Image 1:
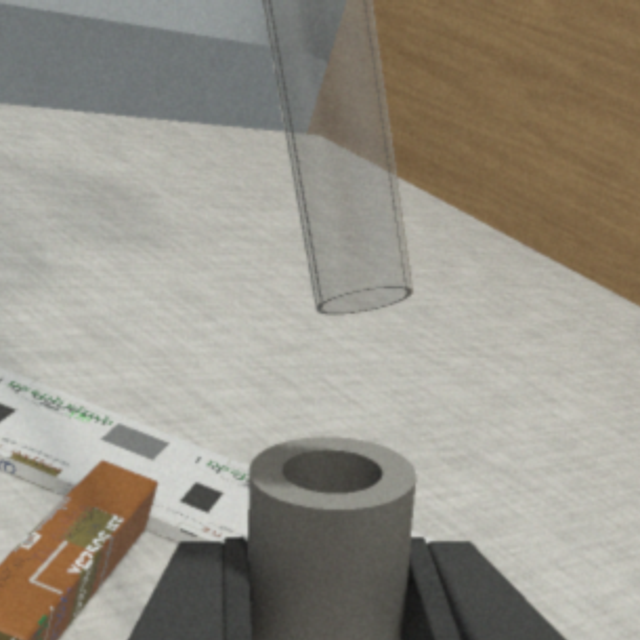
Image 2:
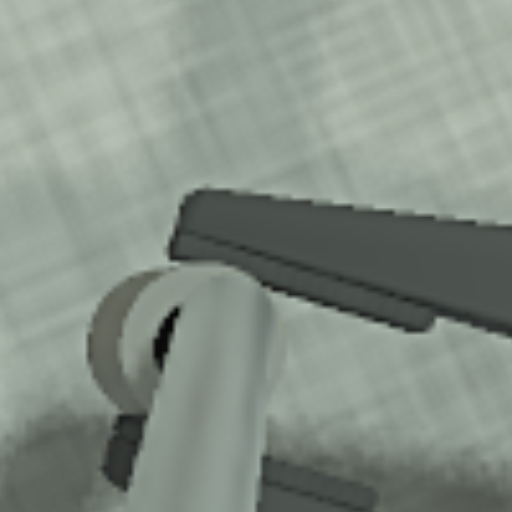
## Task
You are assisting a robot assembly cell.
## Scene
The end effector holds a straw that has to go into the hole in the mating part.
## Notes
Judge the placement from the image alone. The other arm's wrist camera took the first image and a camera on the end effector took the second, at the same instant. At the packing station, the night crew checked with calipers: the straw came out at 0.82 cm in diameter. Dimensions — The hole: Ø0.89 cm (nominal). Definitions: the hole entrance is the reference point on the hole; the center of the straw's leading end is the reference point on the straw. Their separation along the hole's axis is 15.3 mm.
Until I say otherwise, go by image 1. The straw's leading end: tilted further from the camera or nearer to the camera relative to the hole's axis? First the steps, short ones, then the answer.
If it were straight, the straw would be seen about 72° from end-on
It's seen about 77° from end-on
Its back end leans 77 - 72 = 5° further from the camera, so its leading end points nearer to the camera
Answer: Nearer
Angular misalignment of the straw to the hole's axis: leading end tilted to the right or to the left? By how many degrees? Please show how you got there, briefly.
Leading end at (364, 300)
20 mm back along its center line: (323, 42)
If it were straight, that would be at (379, 39)
The difference has a component of 56.3 px to the left
At about 13.27 px/mm, that's 56.3 / 13.27 = 4.2 mm
Its back end leans asin(4.2 / 20) = 12° that way, so its leading end points to the right
Answer: 12 deg right
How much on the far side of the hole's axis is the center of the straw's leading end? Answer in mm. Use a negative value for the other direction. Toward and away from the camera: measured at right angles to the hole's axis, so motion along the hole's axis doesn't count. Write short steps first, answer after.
Leading end at (364, 300), hole at (332, 471)
Gap along the axis ≈ 15.3 mm
Pushed straight in, it lands at (354, 467)
Its miss has a component of 4.6 px further from the camera
Scale that way ≈ 4.87 px/mm
Offset = 4.6 / 4.87 = 0.9 mm
Answer: 0.9
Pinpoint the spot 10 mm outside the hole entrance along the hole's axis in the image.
(337, 363)
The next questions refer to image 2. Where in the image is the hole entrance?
(203, 348)
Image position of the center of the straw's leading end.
(226, 323)
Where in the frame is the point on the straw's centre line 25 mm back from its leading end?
(216, 378)
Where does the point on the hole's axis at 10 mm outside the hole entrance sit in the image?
(219, 349)
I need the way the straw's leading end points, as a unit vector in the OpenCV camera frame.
[0.13, -0.36, 0.92]
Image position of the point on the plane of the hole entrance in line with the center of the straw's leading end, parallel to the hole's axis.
(203, 323)
